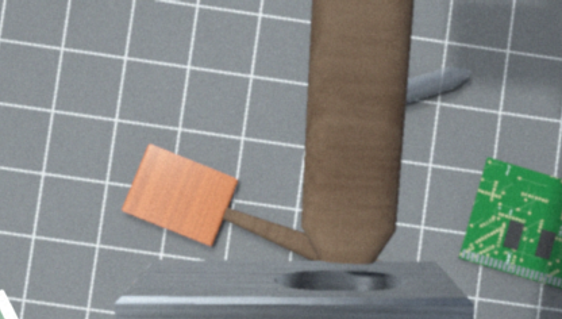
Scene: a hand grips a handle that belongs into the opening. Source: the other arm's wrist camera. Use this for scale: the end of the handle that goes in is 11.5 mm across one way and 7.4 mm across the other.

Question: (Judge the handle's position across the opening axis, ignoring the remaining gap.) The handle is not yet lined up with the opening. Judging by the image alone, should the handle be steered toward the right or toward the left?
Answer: Toward the left
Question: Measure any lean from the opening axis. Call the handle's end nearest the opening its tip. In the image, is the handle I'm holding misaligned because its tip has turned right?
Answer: No
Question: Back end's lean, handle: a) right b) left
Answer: a
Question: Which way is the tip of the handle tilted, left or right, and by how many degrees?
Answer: Left, 2 degrees
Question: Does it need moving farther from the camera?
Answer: Yes.
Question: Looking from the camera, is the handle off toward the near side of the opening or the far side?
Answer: Near side
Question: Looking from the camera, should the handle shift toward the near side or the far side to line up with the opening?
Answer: Far side
